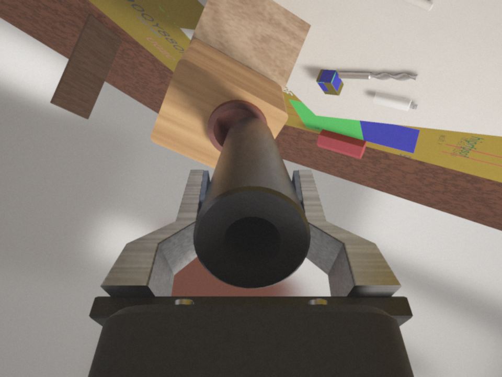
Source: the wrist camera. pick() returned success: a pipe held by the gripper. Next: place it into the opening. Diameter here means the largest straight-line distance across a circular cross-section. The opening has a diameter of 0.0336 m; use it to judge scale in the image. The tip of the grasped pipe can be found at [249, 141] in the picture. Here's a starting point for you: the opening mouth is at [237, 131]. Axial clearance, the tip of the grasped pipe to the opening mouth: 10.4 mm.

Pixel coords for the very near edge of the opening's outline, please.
[238, 108]
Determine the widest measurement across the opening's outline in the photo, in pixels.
48
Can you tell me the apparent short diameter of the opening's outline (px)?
43
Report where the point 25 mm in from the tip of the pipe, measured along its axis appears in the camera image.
[249, 149]
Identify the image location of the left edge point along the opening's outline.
[213, 130]
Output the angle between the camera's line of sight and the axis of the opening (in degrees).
28
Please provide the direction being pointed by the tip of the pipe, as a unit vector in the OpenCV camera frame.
[-0.01, -0.36, 0.93]
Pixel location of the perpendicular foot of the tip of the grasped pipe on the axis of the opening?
[237, 139]
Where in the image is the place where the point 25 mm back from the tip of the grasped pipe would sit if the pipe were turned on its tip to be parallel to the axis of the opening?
[249, 161]
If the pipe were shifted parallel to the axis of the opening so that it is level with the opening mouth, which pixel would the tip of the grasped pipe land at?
[249, 133]
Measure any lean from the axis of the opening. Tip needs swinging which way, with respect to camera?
Toward the camera.
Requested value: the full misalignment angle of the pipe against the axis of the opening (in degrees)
18
